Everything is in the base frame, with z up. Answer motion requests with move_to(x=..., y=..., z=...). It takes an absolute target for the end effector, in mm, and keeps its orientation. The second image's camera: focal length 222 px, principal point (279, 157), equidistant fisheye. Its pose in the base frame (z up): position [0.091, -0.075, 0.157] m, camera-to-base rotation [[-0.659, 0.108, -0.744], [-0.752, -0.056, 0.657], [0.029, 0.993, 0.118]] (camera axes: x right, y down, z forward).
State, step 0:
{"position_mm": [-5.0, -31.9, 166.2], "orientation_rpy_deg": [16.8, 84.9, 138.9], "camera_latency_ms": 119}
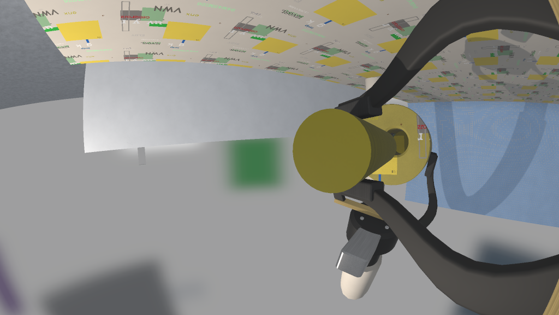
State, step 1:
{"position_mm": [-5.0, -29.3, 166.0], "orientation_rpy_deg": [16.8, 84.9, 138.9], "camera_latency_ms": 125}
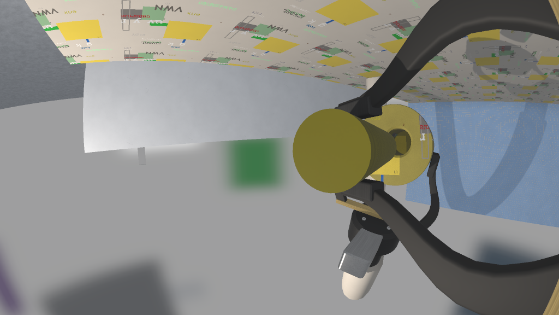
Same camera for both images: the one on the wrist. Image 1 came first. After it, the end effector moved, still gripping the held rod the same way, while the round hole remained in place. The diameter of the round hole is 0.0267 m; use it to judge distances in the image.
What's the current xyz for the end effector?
[-5.0, -29.3, 166.0]

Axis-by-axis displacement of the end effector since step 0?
[0.0, 2.6, -0.2]

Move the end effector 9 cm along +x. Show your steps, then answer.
Now at [-5.0, -29.3, 166.0]
Move by [90.0, 0.0, 0.0]
x: -5.0 + 90.0 = 85.0
y: -29.3 + 0.0 = -29.3
z: 166.0 + 0.0 = 166.0
Answer: move_to(x=85.0, y=-29.3, z=166.0)

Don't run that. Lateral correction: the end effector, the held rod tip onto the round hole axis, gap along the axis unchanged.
move_to(x=-5.3, y=-34.3, z=160.9)
